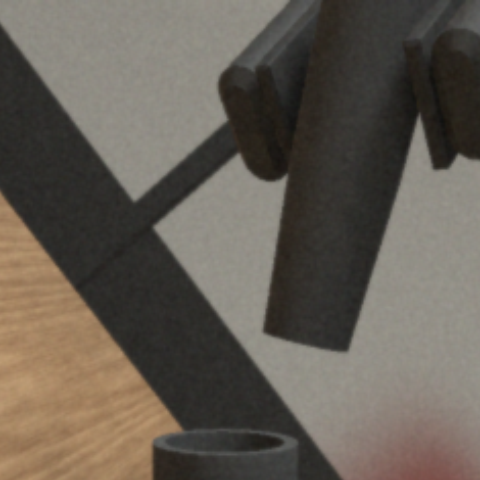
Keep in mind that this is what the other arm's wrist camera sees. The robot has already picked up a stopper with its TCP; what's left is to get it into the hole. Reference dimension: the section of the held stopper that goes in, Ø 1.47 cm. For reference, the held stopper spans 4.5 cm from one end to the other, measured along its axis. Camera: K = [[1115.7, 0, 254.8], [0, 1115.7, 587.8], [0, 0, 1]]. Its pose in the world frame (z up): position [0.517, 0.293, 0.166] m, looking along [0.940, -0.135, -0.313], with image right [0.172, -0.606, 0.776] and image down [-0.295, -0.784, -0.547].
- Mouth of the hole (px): (224, 441)
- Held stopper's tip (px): (305, 342)
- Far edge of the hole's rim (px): (227, 431)
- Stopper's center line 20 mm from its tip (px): (341, 188)
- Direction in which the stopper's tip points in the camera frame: [-0.22, 0.93, 0.29]
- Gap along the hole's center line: 11.2 mm
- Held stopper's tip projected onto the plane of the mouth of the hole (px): (303, 424)

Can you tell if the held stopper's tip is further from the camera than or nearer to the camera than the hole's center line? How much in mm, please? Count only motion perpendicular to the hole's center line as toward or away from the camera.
14.0 mm further

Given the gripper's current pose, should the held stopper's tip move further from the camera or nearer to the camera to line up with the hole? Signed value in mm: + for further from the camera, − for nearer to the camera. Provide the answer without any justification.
-14.0

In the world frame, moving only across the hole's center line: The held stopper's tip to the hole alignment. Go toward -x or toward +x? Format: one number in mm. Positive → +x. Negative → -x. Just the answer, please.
-15.5

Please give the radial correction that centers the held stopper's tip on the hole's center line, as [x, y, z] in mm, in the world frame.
[-15.5, 4.9, -6.2]

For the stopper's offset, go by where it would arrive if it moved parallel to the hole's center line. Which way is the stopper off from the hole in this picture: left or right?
right

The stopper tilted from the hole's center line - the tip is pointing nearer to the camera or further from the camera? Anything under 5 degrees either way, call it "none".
none

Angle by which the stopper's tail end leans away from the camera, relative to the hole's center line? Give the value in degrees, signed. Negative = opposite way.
0

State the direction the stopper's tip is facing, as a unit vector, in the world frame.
[-0.04, -0.64, -0.77]

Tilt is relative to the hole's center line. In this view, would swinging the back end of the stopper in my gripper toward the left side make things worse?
No

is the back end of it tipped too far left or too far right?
right
